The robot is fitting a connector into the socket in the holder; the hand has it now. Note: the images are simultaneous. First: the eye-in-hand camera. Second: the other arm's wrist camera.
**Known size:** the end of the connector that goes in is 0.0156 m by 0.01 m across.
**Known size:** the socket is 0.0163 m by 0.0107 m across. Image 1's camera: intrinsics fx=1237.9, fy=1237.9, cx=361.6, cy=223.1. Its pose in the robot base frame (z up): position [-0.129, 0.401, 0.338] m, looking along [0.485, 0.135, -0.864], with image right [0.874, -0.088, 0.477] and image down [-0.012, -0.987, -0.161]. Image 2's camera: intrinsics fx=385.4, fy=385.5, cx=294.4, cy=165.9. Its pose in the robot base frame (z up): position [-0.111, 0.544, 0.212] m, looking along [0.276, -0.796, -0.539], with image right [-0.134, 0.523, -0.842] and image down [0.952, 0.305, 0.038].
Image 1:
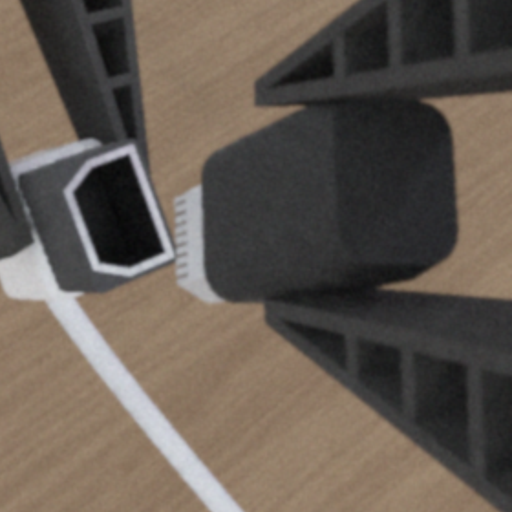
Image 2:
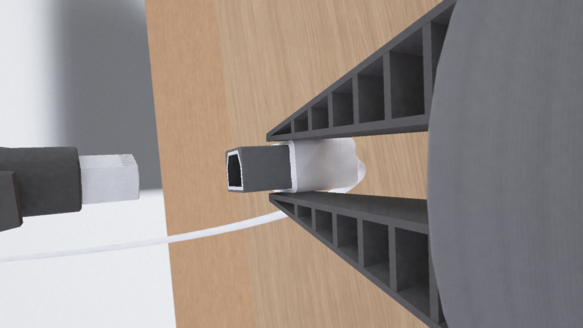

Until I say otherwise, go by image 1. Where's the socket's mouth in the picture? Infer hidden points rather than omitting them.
(117, 215)

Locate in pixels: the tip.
(211, 242)

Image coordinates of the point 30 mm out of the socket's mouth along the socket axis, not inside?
(203, 207)

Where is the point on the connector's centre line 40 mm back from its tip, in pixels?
(364, 191)

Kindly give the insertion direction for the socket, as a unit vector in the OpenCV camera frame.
[-0.54, 0.03, 0.84]

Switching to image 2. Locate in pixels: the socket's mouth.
(234, 170)

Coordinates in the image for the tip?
(135, 174)

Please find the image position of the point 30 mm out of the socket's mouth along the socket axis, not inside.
(137, 177)

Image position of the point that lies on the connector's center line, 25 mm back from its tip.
(39, 180)

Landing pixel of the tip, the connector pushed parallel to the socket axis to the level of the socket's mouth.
(230, 168)

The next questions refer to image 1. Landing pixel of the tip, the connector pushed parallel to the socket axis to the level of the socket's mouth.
(122, 246)

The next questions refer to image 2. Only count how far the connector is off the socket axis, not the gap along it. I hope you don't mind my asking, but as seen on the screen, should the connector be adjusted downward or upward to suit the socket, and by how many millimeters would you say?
Downward, 0.8 mm

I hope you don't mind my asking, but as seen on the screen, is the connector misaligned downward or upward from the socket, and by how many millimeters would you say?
Upward, 0.8 mm

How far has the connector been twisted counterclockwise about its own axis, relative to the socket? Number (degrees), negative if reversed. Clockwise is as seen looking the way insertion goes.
-23

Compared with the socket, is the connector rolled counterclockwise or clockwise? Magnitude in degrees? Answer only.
clockwise, 23 deg

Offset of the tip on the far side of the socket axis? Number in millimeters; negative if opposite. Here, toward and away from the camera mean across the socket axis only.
+4.6

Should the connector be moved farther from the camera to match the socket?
No

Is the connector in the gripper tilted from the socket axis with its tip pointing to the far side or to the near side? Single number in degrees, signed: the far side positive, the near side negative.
+7

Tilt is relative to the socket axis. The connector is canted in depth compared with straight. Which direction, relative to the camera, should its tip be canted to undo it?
Toward the camera

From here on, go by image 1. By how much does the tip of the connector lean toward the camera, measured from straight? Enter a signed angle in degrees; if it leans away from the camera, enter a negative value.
-2°

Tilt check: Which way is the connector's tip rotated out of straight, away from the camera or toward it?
The tip is rotated 2° away from the camera.

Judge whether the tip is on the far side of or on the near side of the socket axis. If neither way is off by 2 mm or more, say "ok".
ok
